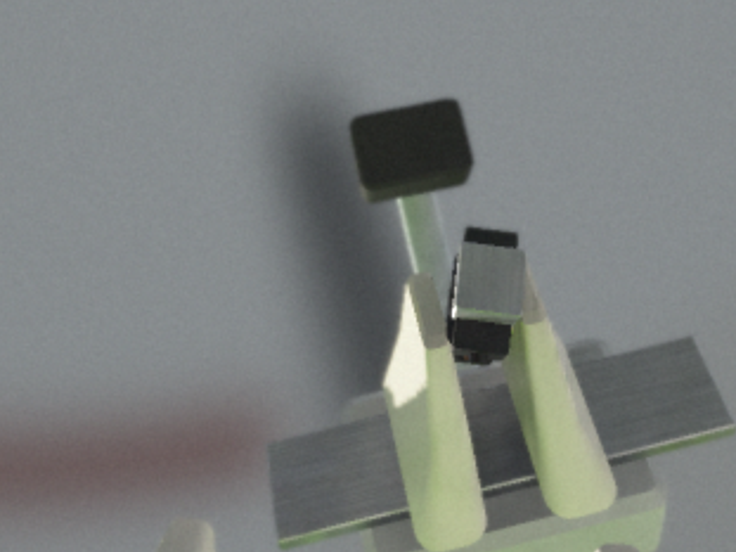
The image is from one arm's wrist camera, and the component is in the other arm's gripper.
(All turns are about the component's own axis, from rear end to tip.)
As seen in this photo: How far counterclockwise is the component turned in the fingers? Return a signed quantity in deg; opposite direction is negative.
-21
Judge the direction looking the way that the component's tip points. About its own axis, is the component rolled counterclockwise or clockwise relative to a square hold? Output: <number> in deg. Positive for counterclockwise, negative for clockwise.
21
